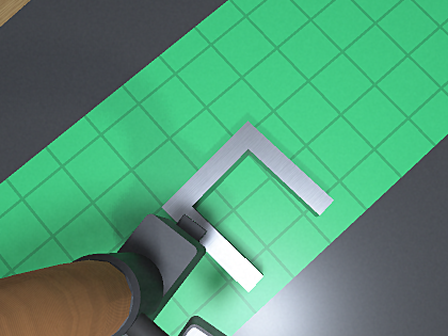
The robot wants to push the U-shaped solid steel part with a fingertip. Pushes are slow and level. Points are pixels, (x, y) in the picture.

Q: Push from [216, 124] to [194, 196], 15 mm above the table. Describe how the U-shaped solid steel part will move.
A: It slides, and turns counterclockwise by about 10° (seen from above).
